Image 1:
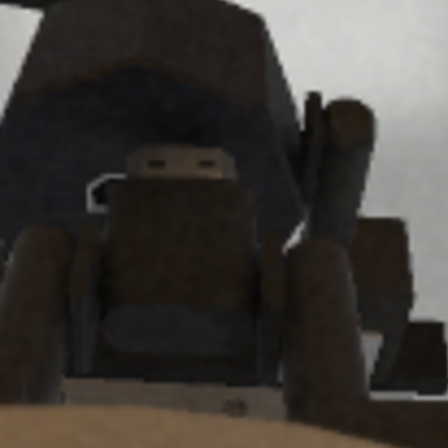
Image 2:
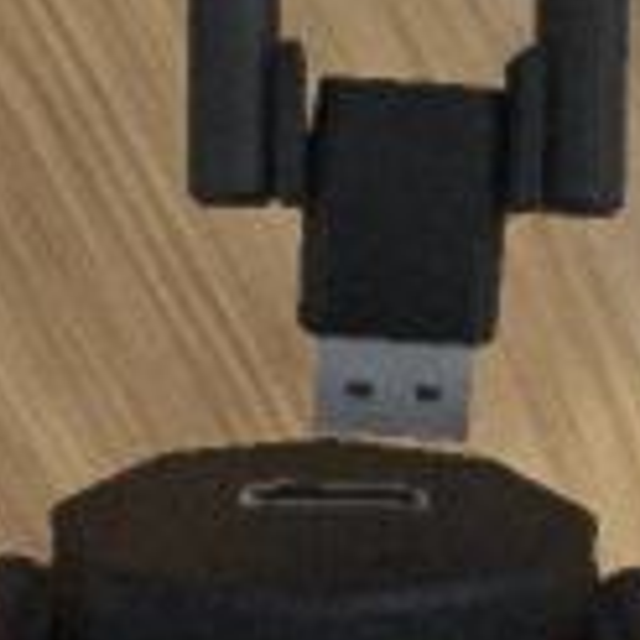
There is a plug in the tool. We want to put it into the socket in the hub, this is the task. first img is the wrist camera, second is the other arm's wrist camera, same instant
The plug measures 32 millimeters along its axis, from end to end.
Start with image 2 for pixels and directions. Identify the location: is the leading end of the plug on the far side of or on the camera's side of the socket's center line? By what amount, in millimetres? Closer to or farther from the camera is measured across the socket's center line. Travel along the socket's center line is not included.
Far side, 8.4 mm
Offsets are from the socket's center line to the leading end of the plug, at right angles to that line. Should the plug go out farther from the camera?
No
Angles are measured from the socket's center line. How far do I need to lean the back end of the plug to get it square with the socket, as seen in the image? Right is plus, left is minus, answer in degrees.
-2°
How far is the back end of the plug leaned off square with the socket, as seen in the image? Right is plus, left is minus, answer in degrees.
2°
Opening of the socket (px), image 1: (144, 194)
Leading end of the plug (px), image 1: (180, 159)
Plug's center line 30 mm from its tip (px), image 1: (179, 317)
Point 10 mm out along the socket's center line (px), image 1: (138, 238)
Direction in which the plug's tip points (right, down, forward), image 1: [0.00, -0.68, 0.74]
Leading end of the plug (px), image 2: (390, 431)
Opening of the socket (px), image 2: (334, 494)
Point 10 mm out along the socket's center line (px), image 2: (336, 380)
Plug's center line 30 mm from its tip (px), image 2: (411, 103)
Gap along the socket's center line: 3.6 mm
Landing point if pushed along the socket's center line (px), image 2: (388, 469)
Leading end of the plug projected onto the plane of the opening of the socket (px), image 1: (182, 144)
